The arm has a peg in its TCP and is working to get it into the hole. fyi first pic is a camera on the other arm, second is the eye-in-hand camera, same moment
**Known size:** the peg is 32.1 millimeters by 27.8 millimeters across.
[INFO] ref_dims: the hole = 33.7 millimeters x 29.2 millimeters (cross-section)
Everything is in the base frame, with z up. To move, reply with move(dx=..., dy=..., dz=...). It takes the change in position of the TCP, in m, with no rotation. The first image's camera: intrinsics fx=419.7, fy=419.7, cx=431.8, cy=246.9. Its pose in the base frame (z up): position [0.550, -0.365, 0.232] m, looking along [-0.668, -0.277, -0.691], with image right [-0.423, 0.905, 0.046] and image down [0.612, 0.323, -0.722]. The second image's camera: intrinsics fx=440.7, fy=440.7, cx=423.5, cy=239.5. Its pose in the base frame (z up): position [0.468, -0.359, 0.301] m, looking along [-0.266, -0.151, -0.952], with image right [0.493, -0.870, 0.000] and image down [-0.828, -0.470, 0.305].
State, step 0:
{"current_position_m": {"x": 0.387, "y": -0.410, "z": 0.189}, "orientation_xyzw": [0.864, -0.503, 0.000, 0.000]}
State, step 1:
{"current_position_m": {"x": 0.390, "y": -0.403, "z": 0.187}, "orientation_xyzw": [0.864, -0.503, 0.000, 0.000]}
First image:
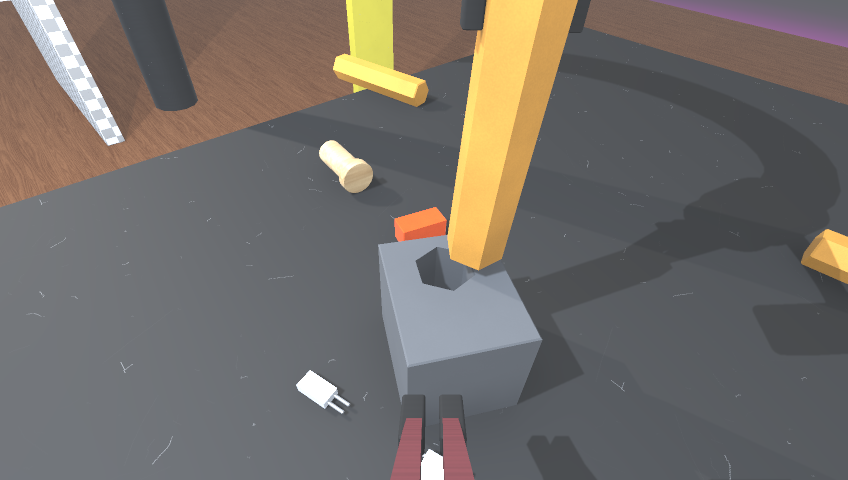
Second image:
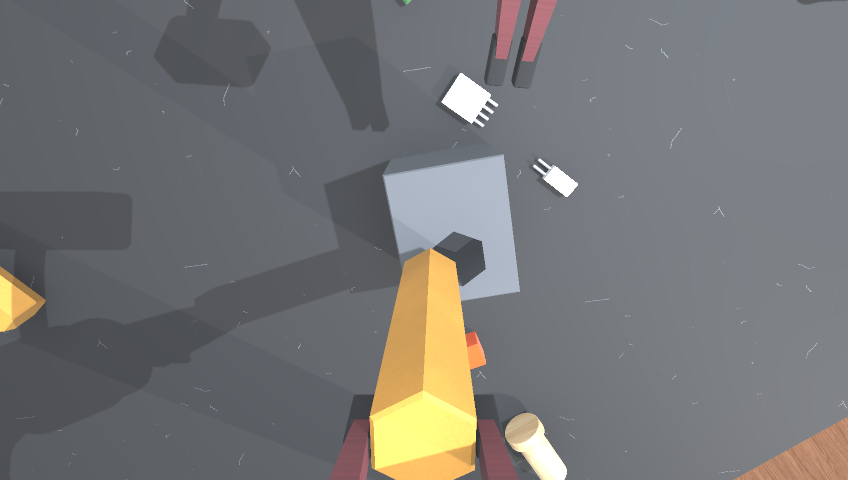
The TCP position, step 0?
{"x": 0.387, "y": -0.410, "z": 0.189}
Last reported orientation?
[0.864, -0.503, 0.000, 0.000]
